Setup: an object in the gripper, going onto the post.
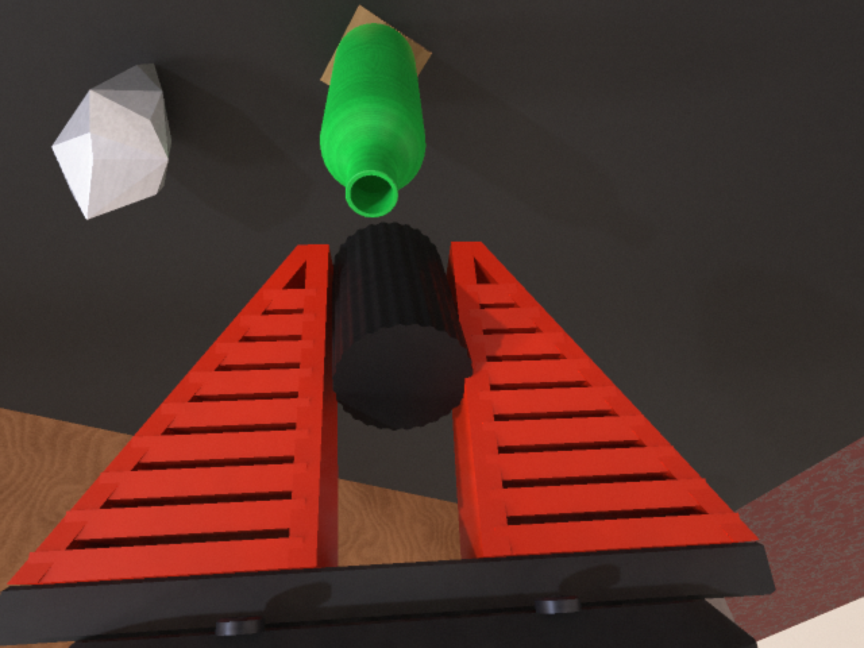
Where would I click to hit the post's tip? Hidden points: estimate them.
[371, 195]
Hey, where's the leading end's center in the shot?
[387, 271]
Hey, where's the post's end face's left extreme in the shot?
[345, 194]
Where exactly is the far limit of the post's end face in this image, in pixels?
[372, 217]
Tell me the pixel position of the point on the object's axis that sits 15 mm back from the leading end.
[395, 324]
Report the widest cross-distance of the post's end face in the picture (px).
53
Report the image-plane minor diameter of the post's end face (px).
47
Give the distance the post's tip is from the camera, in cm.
12.5 cm
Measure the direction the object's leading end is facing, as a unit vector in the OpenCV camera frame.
[-0.14, -0.59, 0.80]
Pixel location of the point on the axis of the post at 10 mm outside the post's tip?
[371, 220]
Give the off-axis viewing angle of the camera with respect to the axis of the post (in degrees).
29
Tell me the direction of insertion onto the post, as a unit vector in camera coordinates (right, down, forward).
[-0.06, -0.67, 0.74]
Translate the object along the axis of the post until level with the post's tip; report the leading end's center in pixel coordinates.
[386, 180]
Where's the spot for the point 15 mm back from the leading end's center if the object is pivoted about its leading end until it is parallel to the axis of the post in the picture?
[388, 332]
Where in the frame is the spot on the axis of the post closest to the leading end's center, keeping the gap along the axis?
[369, 287]
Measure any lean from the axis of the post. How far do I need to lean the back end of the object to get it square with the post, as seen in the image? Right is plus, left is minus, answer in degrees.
-4°
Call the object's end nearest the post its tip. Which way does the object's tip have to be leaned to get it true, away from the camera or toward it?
Toward
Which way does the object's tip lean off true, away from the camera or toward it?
Away
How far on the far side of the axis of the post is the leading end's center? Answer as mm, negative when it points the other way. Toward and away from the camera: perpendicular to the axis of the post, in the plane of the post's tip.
-3.4
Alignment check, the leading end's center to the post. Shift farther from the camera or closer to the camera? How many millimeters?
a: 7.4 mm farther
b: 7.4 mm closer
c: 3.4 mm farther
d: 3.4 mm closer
c
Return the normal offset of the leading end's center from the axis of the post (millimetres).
4.6
